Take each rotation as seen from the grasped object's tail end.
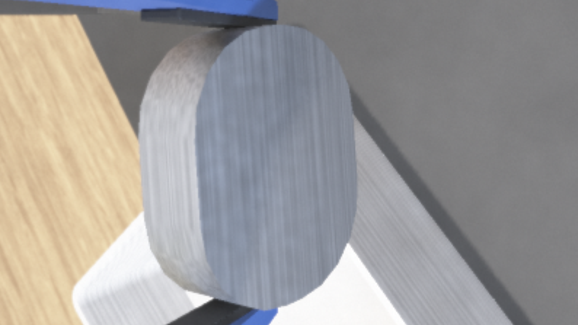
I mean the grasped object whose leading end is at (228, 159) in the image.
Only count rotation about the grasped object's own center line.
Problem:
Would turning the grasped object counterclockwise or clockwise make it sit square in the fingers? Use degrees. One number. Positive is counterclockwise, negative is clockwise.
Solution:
-4
